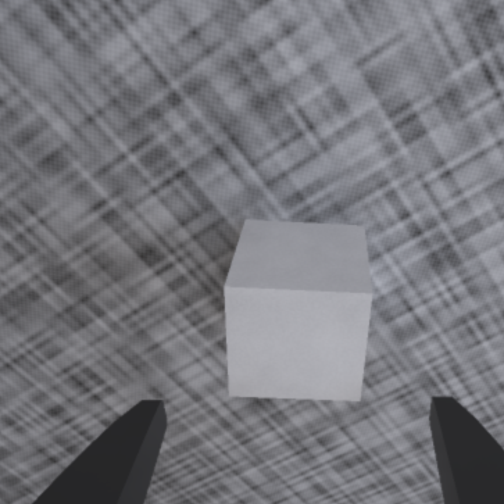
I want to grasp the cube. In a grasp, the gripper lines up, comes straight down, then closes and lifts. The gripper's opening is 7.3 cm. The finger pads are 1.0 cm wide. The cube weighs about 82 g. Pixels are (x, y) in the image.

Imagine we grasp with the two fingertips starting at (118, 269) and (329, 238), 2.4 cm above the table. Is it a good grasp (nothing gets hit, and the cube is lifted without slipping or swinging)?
No
